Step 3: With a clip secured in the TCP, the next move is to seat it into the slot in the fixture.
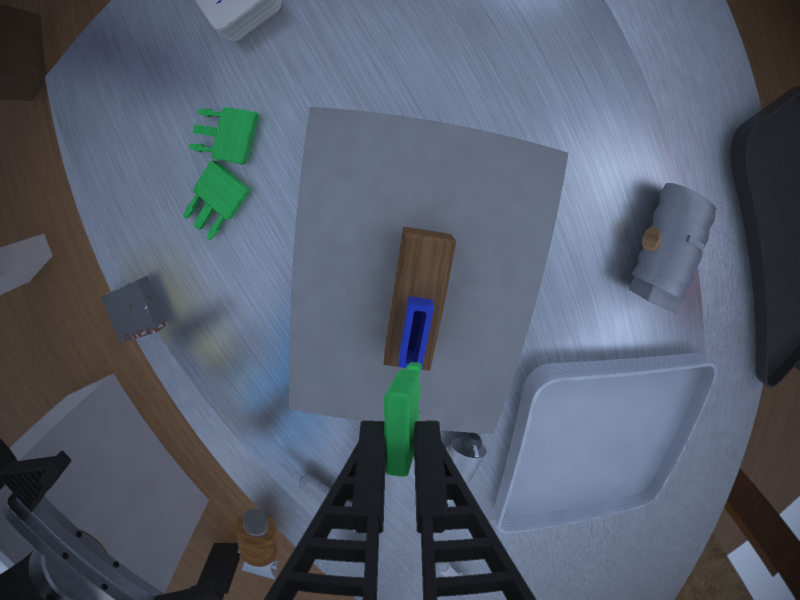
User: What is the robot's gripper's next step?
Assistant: Tilt the clip's back end 10 deg to the right and 11 deg away from the viewer, pivoting on its leading end. Twist it 9 deg clockwise, as seen from its back end. Shift the clip 1.7 mm to the right and 8.3 mm toward the viewer. Then guide it straight in.
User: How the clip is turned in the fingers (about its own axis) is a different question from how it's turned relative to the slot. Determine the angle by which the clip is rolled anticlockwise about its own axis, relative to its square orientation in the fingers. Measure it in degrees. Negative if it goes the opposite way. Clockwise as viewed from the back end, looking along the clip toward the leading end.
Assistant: 0
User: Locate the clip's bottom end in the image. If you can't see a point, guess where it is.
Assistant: [415, 390]
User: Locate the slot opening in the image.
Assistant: [415, 338]
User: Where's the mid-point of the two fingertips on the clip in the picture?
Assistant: [400, 432]
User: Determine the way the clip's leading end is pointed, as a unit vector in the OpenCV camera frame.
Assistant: [0.19, -0.15, 0.97]
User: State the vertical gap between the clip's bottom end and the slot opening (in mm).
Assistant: 28.2 mm
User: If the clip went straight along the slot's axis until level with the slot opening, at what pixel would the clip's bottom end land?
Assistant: [413, 355]
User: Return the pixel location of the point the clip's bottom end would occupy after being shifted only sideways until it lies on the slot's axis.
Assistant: [418, 371]
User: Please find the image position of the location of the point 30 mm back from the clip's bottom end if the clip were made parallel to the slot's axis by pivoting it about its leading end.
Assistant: [418, 442]
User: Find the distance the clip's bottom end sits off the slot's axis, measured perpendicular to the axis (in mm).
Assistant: 8.4 mm
